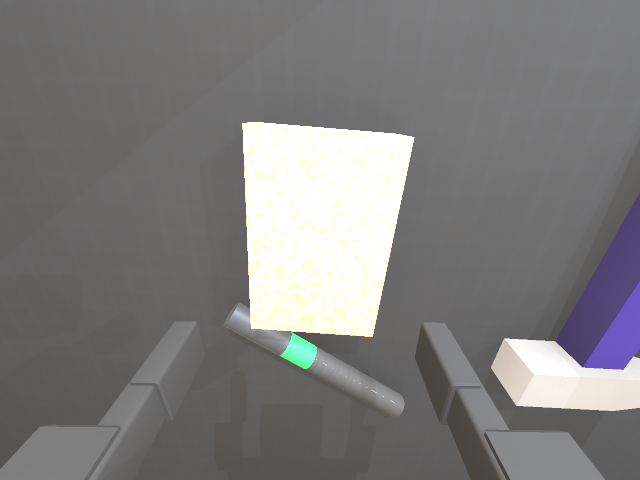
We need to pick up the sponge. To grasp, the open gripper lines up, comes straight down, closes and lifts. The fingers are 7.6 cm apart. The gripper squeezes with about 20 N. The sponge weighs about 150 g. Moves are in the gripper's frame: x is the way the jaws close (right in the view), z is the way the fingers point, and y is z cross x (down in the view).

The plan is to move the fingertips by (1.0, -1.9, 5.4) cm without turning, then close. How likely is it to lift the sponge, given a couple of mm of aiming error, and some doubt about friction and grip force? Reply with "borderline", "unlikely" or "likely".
unlikely

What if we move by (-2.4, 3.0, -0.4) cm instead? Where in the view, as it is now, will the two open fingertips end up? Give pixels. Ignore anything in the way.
(151, 404) and (347, 406)

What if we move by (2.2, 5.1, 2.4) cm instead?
(282, 380) and (430, 381)

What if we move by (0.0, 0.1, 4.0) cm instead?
(236, 279) and (390, 279)

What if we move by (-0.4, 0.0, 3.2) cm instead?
(222, 287) and (386, 288)

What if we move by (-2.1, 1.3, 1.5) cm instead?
(172, 336) and (350, 337)

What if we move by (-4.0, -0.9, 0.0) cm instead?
(81, 319) and (303, 320)

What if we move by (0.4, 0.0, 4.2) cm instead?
(244, 276) and (397, 276)

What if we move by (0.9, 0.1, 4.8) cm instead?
(258, 271) and (405, 271)
